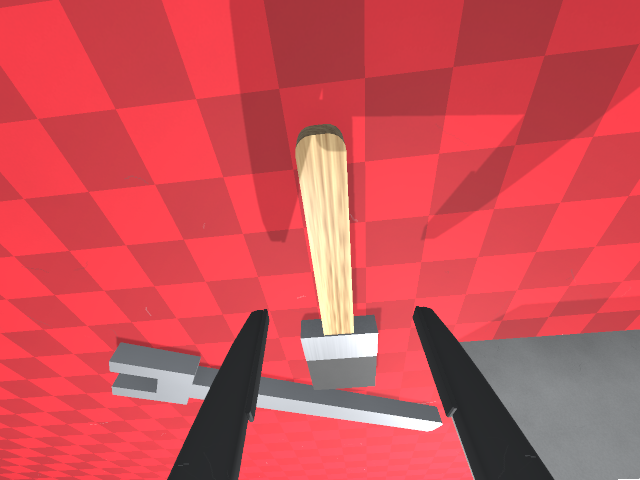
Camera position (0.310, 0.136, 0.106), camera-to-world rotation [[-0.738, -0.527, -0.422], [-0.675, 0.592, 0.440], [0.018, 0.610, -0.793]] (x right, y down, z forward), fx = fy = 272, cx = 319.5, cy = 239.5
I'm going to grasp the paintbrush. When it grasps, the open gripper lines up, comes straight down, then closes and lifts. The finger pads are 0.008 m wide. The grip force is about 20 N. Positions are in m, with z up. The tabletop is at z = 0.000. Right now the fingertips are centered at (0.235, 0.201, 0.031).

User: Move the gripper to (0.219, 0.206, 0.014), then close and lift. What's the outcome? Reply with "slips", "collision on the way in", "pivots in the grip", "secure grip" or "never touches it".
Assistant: never touches it

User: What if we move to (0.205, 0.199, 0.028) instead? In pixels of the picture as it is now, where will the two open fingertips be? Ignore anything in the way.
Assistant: (323, 332) and (452, 330)

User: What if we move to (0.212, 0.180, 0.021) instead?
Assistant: (339, 296) and (475, 293)
